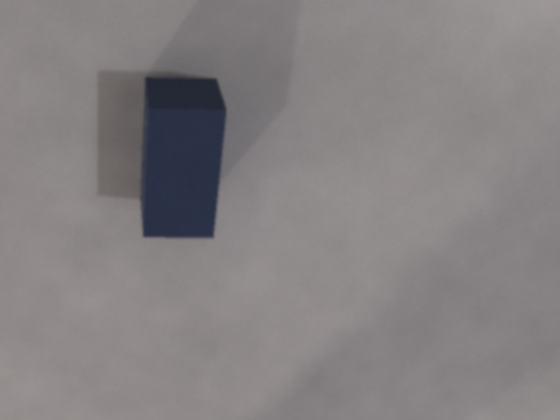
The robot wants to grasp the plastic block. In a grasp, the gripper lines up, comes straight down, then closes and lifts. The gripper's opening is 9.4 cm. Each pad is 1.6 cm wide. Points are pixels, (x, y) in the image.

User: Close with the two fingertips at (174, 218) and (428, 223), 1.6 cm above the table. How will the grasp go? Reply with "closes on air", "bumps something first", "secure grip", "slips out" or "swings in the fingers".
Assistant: bumps something first
